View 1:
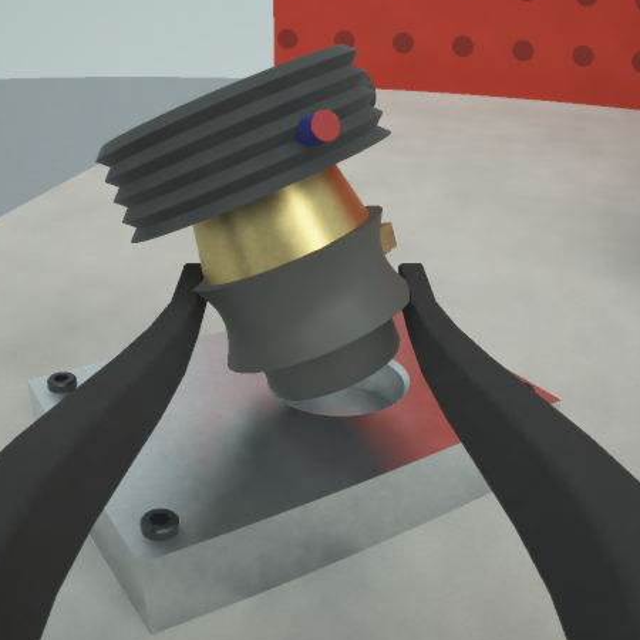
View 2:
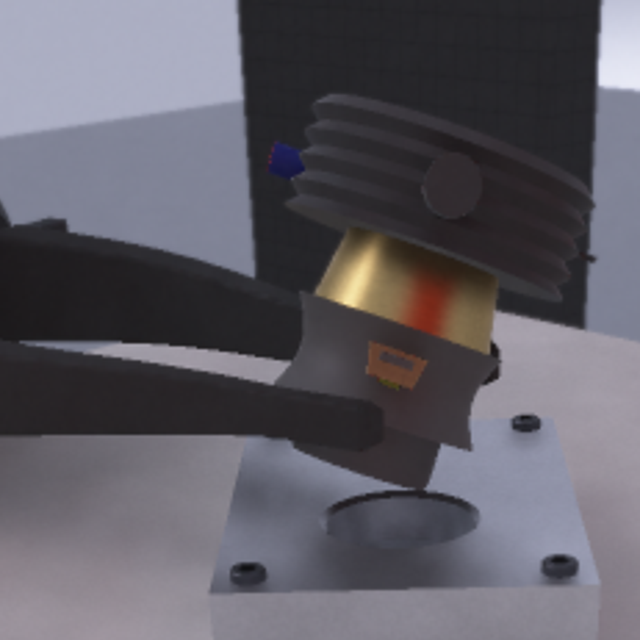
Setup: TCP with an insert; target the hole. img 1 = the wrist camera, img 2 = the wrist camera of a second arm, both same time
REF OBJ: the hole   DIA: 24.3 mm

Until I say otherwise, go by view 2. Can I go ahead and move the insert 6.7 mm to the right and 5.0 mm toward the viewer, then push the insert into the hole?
No. Tilt the insert's top 20 degrees to the left and 15 degrees toward the viewer, pivoting on its tip. Then make that move, and push it straight in.
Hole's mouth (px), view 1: (338, 378)
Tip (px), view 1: (337, 367)
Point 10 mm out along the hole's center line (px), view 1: (339, 329)
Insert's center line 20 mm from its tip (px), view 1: (292, 261)
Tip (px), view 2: (357, 468)
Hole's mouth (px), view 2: (400, 517)
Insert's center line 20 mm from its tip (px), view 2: (396, 343)
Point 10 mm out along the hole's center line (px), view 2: (399, 457)
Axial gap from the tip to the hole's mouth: 6.8 mm
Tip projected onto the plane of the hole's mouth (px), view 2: (359, 508)
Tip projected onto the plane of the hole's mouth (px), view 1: (337, 401)
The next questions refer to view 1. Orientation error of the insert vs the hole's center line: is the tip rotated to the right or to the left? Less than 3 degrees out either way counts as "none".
Right
